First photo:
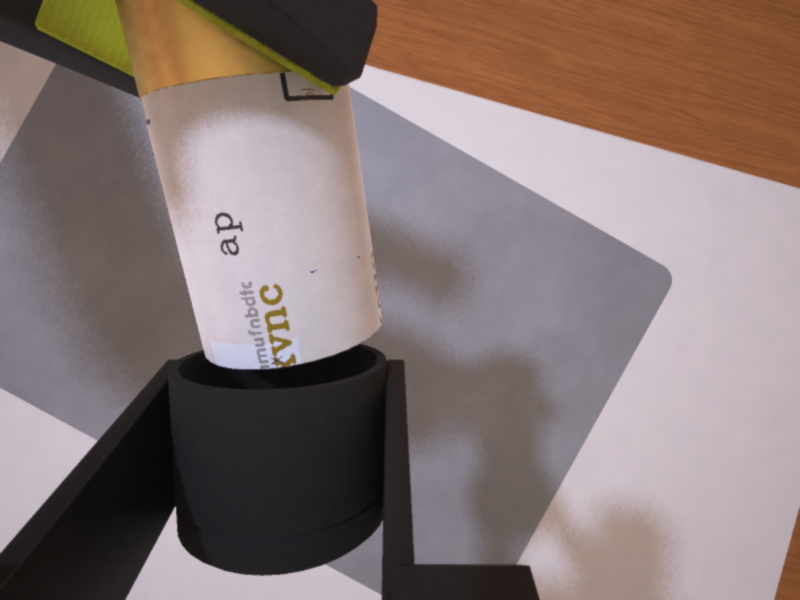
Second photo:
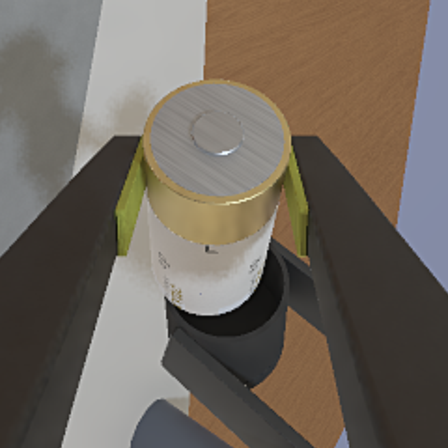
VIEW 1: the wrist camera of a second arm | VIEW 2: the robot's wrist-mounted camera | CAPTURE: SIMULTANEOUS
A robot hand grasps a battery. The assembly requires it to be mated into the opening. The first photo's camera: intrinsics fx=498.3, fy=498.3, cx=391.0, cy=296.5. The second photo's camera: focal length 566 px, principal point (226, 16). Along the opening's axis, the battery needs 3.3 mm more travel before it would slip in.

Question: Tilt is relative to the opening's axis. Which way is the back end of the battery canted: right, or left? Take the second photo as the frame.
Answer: It's canted right.

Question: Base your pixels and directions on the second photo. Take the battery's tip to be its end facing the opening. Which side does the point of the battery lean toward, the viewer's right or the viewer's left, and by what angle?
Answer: The viewer's left, 3.1°
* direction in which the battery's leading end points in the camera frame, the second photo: [-0.06, 0.73, 0.68]
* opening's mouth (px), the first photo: (281, 359)
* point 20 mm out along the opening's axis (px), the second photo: (226, 234)

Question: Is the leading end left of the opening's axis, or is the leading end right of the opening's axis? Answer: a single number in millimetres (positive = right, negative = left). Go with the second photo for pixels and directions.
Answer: -5.4

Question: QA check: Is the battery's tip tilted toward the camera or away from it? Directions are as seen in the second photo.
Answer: The tip is tilted 11.4° away from the camera.

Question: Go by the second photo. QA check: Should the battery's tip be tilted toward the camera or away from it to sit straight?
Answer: The tip should be tilted 11.4° toward the camera.

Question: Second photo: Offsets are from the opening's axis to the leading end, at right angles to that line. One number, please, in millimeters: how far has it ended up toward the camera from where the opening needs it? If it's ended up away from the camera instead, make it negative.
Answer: -5.3 mm

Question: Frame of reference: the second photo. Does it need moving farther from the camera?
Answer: No.
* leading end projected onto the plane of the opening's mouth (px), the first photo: (296, 349)
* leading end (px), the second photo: (207, 256)
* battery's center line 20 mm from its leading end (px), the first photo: (275, 227)
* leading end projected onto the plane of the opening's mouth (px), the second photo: (207, 263)
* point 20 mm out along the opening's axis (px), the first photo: (278, 244)
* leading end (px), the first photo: (296, 332)
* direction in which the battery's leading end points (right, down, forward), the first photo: [0.13, 0.95, 0.28]
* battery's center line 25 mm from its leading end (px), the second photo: (211, 214)
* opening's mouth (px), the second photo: (226, 279)
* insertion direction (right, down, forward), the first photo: [0.00, 0.99, 0.13]

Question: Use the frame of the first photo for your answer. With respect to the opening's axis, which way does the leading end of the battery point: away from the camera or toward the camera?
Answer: away
